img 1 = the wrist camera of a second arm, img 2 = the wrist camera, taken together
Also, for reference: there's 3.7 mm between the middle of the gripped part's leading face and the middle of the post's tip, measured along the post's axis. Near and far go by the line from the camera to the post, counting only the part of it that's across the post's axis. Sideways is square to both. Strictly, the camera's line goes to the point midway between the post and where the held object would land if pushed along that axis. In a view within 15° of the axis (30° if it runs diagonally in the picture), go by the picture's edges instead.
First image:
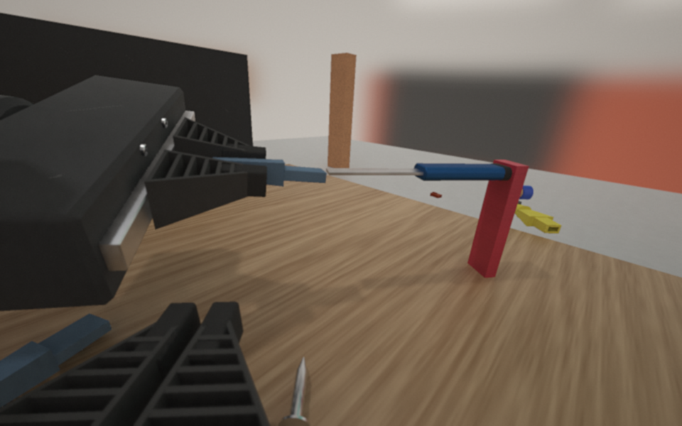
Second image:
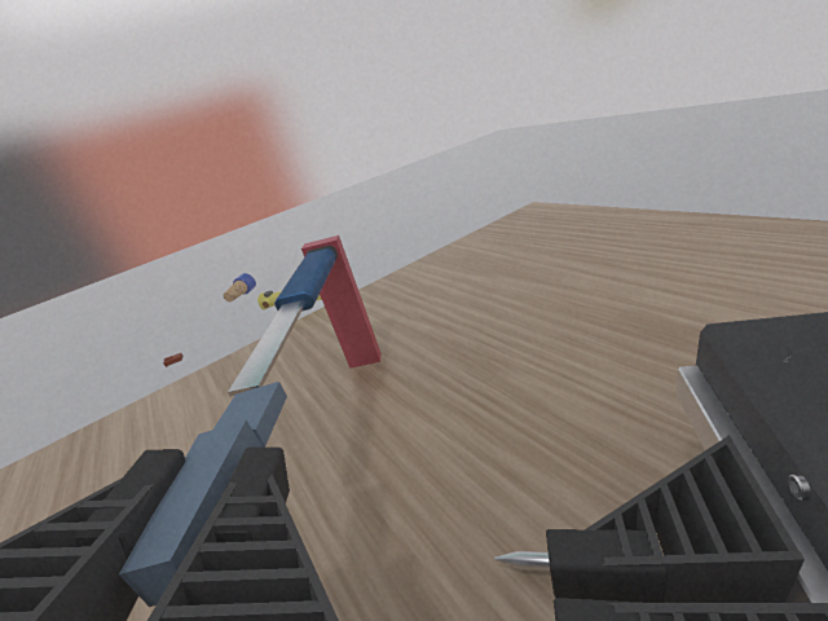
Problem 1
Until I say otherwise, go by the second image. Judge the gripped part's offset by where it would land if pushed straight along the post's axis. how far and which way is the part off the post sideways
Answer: 5.5 mm right
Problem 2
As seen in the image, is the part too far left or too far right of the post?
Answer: Too far right
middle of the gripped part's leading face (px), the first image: (323, 175)
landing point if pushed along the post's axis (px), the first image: (329, 175)
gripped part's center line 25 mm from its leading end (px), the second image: (233, 448)
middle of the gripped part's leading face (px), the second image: (261, 395)
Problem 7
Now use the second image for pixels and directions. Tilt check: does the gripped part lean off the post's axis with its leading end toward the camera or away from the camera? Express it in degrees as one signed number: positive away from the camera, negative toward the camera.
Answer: 6
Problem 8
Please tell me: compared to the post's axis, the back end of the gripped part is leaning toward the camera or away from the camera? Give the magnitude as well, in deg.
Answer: 6° toward
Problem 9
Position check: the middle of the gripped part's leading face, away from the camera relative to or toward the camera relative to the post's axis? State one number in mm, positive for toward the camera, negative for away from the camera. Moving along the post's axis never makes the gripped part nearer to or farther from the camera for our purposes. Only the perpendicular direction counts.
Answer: 4.8
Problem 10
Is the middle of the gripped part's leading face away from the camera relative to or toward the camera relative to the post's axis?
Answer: toward
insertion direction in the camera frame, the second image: [0.00, -0.48, 0.88]
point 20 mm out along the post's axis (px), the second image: (218, 434)
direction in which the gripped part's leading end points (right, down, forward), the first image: [0.95, 0.03, 0.30]
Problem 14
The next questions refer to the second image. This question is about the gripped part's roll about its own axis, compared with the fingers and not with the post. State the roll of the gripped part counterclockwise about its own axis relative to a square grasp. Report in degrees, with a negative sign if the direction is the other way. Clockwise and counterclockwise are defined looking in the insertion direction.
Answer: 18
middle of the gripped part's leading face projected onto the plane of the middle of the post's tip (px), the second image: (265, 388)
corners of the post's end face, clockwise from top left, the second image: (227, 391), (258, 385), (261, 390), (230, 396)
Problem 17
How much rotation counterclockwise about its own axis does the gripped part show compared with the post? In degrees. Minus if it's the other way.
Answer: 3
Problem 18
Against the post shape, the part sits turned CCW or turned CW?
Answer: CCW
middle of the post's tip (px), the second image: (244, 391)
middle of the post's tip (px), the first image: (327, 171)
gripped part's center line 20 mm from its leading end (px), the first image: (290, 173)
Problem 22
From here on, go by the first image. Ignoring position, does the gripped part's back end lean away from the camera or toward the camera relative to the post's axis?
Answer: toward
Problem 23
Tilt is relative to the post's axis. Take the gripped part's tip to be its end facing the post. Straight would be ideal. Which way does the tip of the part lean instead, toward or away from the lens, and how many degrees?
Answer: Away from the lens, 5°
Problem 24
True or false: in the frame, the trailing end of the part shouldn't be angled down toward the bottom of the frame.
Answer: False
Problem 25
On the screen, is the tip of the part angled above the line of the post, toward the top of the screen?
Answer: No
